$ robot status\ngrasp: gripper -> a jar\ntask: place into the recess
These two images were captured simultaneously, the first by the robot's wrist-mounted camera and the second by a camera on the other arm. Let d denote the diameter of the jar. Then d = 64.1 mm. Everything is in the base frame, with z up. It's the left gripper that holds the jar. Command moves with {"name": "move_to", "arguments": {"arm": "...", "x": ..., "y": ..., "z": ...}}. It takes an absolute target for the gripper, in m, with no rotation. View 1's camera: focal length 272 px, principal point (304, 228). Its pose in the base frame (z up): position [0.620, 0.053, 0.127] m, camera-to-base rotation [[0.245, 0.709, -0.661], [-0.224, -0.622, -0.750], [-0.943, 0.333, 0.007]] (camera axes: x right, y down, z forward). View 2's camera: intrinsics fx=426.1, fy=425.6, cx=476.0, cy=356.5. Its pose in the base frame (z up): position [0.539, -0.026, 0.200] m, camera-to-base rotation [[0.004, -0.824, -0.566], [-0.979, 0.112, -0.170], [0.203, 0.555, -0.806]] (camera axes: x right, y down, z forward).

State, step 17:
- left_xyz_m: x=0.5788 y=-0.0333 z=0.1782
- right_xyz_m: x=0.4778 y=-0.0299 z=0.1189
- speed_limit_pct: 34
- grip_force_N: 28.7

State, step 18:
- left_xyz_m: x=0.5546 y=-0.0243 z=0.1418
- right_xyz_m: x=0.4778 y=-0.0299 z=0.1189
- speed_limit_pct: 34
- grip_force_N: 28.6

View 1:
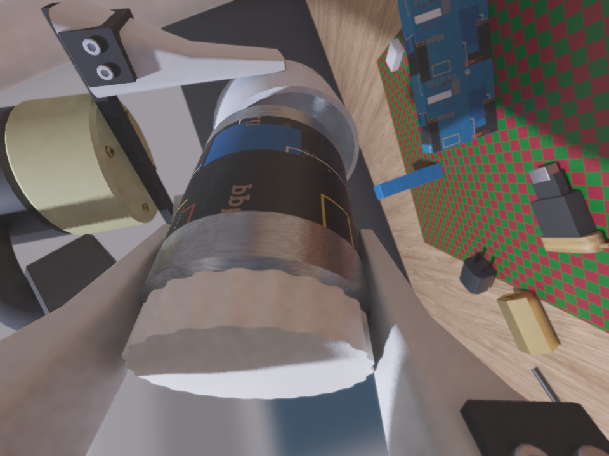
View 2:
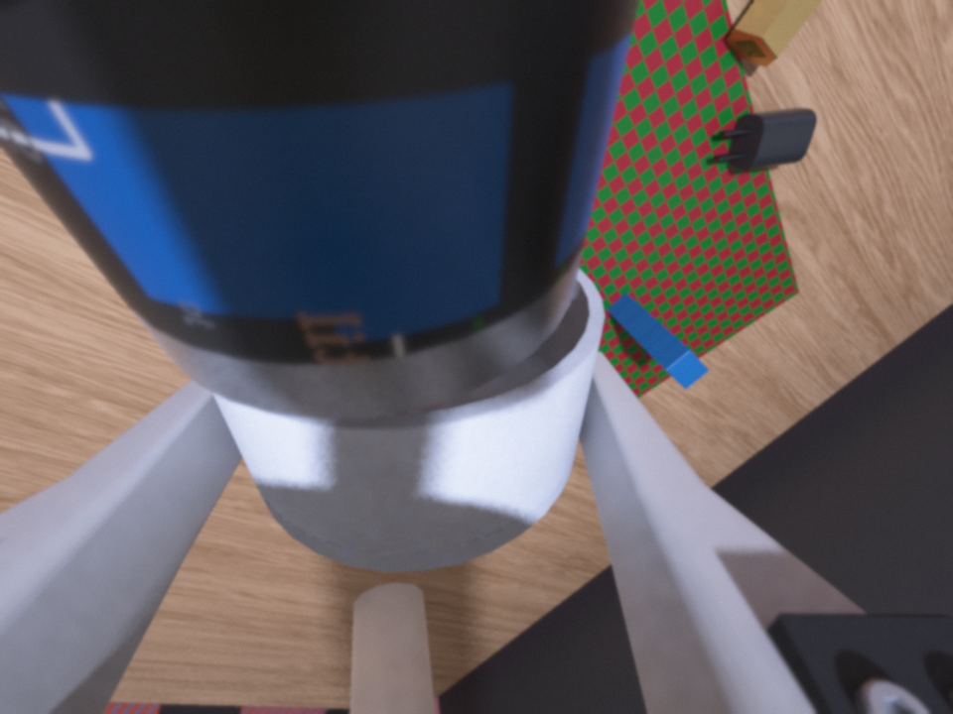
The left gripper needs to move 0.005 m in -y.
{"name": "move_to", "arguments": {"arm": "left", "x": 0.5546, "y": -0.0293, "z": 0.1418}}
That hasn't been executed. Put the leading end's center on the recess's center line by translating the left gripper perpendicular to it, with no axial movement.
{"name": "move_to", "arguments": {"arm": "left", "x": 0.5548, "y": -0.0292, "z": 0.1343}}
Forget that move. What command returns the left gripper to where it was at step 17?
{"name": "move_to", "arguments": {"arm": "left", "x": 0.5788, "y": -0.0333, "z": 0.1782}}
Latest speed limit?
34%
